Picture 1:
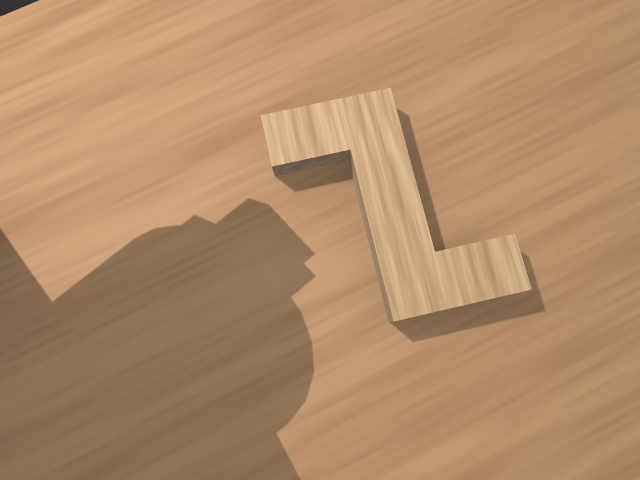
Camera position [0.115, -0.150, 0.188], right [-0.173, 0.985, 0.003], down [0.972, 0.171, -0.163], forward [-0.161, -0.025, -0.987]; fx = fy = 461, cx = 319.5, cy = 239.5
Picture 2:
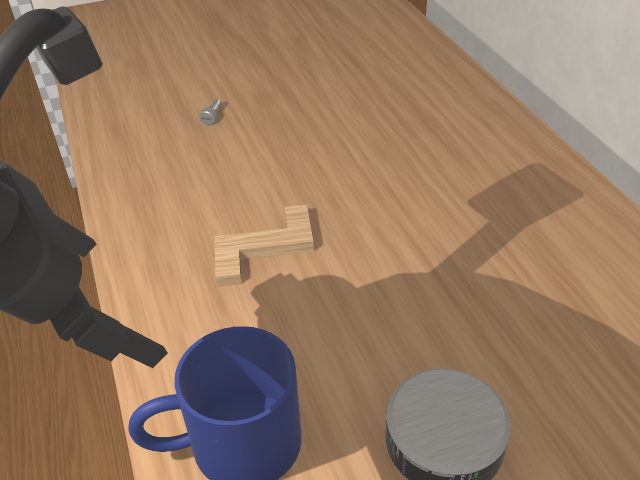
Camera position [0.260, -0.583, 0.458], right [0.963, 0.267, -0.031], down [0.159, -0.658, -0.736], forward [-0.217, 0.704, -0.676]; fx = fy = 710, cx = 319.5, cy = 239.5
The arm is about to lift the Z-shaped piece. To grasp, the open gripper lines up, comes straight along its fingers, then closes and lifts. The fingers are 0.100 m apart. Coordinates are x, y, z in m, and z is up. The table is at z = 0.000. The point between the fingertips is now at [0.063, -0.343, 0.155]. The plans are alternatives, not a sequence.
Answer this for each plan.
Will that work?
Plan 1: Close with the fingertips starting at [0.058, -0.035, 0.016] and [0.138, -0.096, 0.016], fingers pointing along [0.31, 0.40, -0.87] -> No
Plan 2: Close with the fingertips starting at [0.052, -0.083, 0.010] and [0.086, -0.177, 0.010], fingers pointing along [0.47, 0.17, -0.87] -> Yes
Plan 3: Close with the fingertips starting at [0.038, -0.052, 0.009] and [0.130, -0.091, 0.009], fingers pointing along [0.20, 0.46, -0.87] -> No
